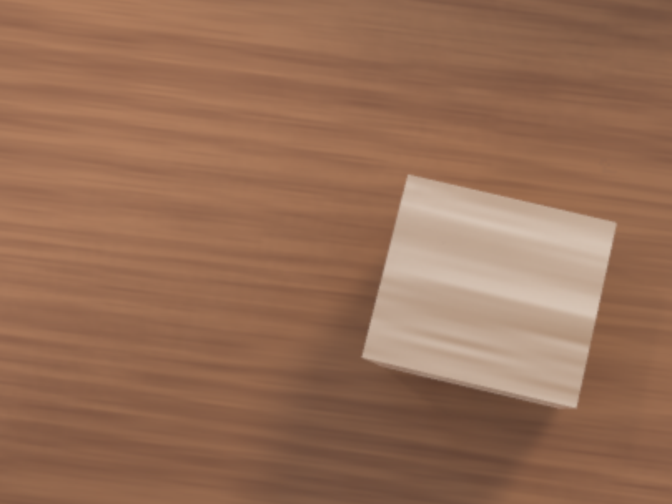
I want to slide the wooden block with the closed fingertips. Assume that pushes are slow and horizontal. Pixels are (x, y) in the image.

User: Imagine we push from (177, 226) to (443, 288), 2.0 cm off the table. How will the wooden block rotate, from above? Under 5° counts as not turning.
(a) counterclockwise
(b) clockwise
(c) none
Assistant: c
